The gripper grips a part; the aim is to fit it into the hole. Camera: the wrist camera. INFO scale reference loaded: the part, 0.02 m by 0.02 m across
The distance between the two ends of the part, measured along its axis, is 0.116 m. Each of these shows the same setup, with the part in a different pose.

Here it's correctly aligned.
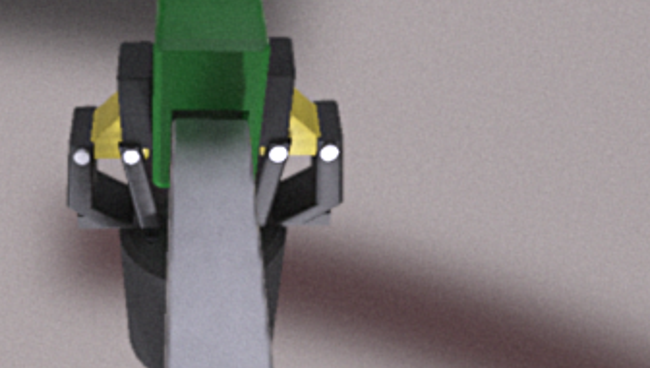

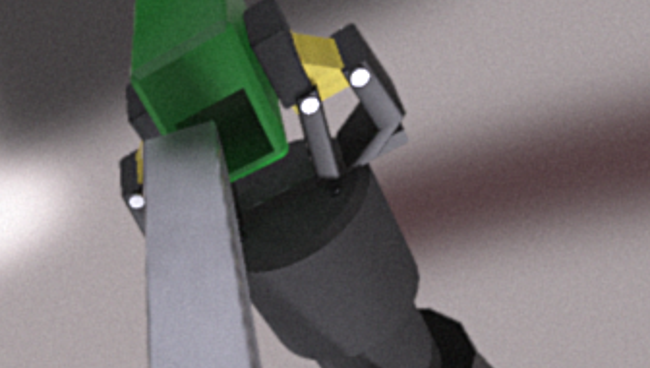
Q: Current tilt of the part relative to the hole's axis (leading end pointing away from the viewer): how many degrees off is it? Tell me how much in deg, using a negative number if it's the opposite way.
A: +1
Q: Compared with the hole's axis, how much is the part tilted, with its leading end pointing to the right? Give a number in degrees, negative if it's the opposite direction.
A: -2
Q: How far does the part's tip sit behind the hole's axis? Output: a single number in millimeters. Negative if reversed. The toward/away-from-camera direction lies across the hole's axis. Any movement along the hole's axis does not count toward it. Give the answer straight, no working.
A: +2.8
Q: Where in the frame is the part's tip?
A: [187, 164]
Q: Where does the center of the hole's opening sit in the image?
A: [225, 138]
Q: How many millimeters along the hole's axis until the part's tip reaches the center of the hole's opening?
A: 6.7 mm

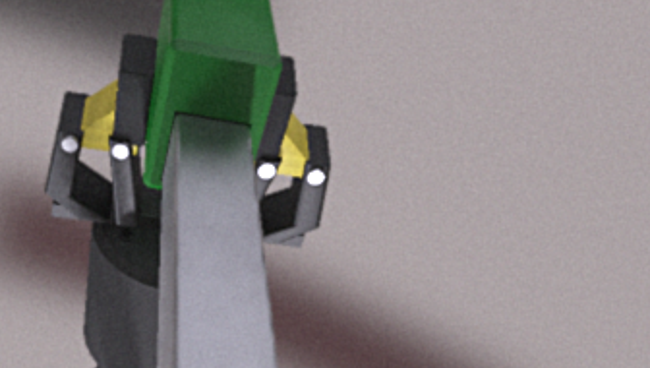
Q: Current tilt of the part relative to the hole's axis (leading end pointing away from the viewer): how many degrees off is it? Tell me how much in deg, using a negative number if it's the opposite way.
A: 0
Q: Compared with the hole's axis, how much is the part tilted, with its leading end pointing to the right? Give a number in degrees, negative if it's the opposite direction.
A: 0
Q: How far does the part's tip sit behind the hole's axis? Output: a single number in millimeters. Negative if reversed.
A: 0.0
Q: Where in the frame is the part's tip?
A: [205, 155]
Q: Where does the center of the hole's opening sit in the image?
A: [204, 153]
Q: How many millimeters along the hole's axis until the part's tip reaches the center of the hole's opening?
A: 1.1 mm

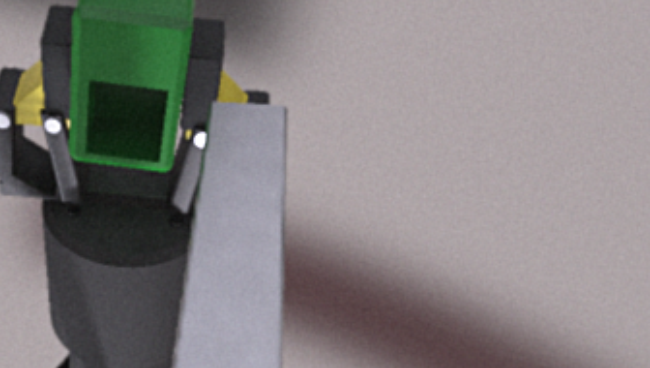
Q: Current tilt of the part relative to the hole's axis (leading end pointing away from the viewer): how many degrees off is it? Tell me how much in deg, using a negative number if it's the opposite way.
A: -2
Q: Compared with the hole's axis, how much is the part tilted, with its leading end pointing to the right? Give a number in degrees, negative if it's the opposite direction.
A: +3
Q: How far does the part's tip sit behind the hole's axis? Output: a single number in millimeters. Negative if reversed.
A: +1.5
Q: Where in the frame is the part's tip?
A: [244, 139]
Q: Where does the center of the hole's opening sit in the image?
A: [125, 123]
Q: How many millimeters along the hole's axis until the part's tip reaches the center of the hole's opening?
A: 1.8 mm

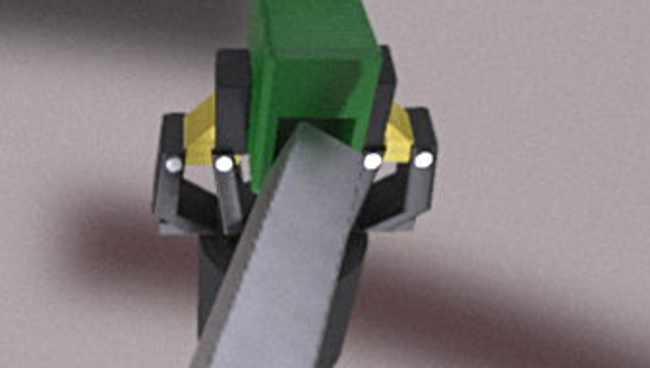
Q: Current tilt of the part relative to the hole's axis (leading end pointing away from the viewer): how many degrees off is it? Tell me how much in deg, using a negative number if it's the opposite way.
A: +6
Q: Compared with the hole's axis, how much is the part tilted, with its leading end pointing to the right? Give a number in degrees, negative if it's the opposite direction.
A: +14
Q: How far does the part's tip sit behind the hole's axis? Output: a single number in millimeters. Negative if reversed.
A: +0.1
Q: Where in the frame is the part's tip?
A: [314, 169]
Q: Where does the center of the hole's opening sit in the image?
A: [311, 154]
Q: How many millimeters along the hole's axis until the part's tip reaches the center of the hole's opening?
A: 7.9 mm

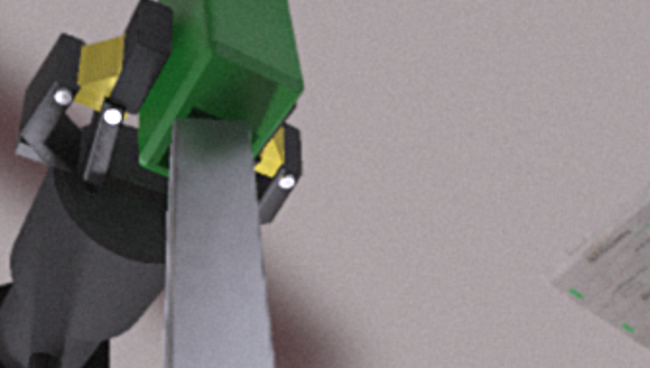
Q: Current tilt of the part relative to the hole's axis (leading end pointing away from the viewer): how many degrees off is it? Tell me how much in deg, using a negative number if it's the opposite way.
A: +10
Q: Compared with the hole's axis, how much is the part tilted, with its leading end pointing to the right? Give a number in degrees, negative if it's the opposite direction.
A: +1
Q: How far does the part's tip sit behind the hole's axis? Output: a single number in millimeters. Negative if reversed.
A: -1.7
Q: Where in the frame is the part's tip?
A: [208, 155]
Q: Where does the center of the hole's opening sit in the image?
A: [207, 150]
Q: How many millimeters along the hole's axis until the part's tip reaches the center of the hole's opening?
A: 4.1 mm

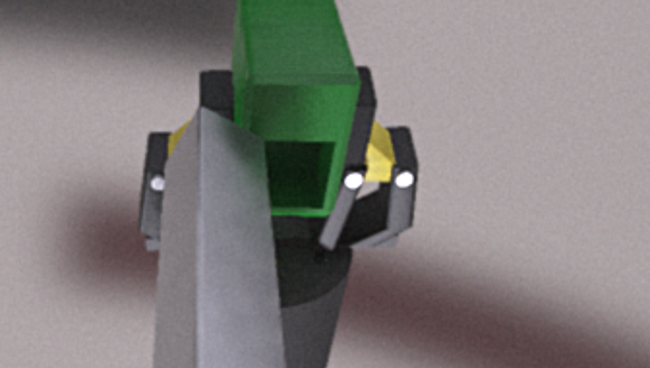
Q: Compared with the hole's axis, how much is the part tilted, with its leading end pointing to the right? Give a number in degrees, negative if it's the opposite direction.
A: +1
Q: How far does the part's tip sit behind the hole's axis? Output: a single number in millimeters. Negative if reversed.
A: -11.8
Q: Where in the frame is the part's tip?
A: [213, 154]
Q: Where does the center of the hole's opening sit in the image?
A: [292, 175]
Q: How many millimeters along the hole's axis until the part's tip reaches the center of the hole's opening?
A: 2.9 mm
